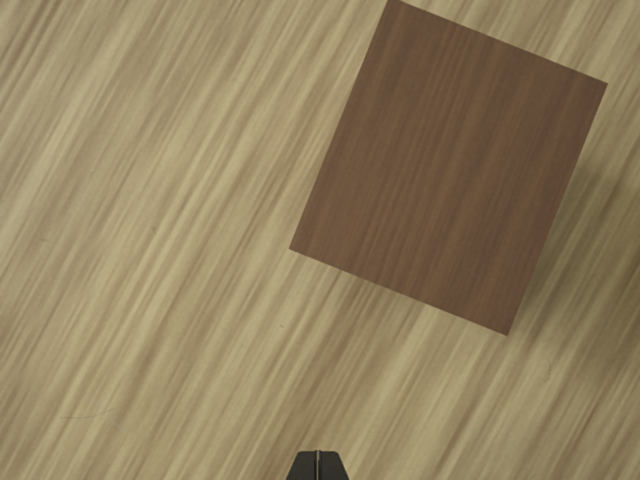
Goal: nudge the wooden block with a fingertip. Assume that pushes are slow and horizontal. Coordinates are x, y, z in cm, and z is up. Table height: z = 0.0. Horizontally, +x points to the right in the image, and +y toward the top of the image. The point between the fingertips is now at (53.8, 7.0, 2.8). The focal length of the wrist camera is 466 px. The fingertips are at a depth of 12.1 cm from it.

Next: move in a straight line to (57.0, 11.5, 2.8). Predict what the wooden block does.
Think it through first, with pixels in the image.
The push goes from (317, 456) to (438, 279).
In the image, it goes mostly up.
The center of mass is at (421, 181).
The push's line passes right of the center of mass.
Pushing up, right of the center of mass, turns it counterclockwise.
Answer: It slides, and turns counterclockwise by about 10° (seen from above).

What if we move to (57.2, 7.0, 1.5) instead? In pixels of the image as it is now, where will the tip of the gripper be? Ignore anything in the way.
(434, 434)

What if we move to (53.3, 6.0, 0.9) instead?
(302, 458)

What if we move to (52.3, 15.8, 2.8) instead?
(260, 116)
